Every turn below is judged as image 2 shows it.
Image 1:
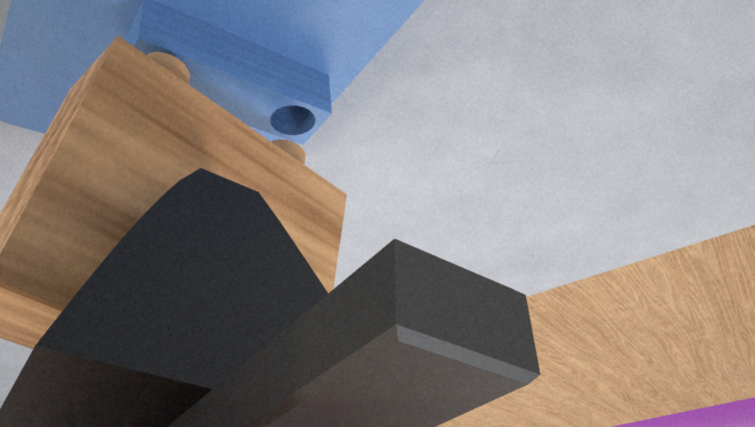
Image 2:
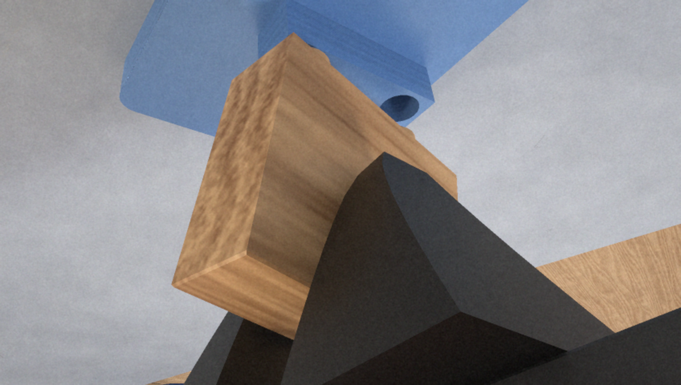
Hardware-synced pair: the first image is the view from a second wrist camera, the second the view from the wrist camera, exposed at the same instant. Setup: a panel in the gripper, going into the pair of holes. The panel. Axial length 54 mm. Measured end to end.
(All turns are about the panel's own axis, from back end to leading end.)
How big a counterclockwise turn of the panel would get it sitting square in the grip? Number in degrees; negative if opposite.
12
